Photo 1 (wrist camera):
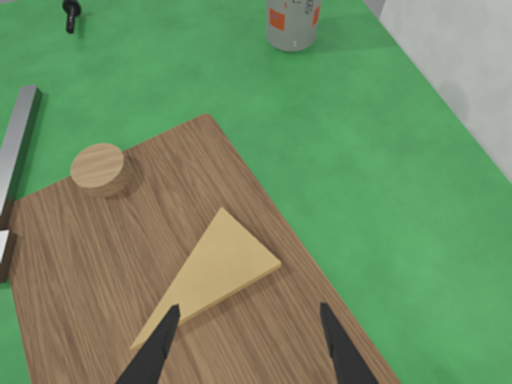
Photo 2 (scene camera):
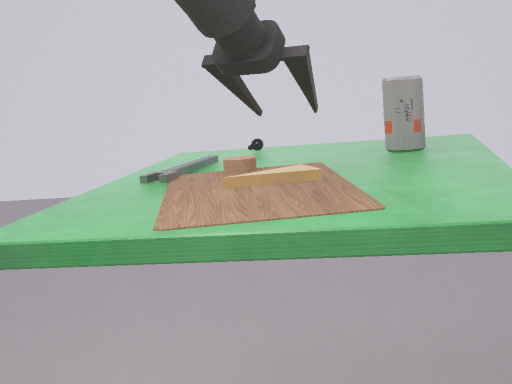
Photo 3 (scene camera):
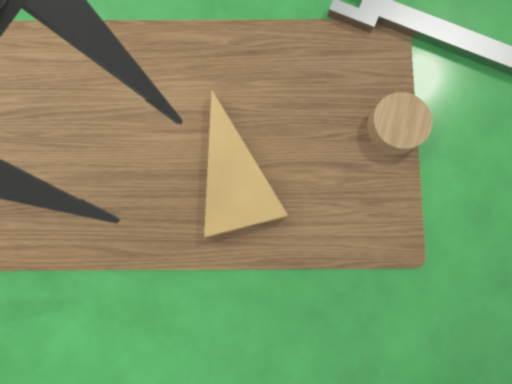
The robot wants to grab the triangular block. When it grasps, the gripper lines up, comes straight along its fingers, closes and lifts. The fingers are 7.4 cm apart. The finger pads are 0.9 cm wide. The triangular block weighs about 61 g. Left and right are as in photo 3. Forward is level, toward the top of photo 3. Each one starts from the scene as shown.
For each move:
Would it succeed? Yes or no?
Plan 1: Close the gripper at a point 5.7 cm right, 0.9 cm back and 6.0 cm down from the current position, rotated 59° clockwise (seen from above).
No
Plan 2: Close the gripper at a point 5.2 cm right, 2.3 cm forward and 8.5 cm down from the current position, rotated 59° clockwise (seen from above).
Yes
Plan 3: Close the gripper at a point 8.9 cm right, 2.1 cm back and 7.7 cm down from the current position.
No
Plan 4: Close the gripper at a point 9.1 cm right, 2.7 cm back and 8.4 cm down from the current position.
No
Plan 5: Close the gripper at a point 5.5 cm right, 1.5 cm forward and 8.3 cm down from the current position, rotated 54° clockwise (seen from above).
Yes
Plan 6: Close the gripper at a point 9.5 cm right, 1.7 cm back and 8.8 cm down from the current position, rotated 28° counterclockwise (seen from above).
No
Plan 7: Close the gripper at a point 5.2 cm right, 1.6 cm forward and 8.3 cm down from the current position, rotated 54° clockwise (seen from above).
Yes
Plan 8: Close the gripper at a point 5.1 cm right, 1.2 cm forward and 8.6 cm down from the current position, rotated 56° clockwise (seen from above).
Yes
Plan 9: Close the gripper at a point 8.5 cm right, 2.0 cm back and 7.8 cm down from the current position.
No
